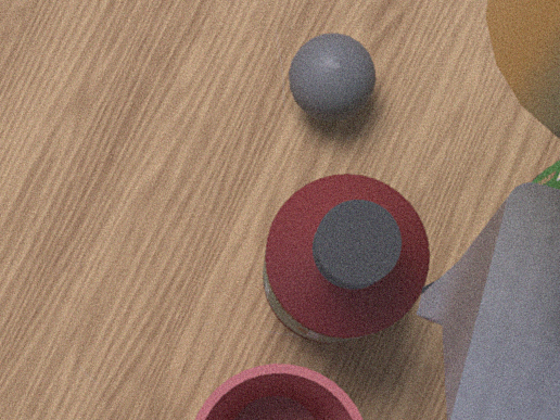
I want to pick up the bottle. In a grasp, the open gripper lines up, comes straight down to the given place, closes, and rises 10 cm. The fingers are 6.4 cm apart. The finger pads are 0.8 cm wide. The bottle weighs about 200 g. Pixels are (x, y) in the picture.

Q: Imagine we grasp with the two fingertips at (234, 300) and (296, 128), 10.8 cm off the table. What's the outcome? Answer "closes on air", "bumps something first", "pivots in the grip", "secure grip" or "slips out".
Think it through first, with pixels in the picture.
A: Way in: clear.
Between the pads: nothing. They close 1.4 cm to the side of it.
Answer: closes on air
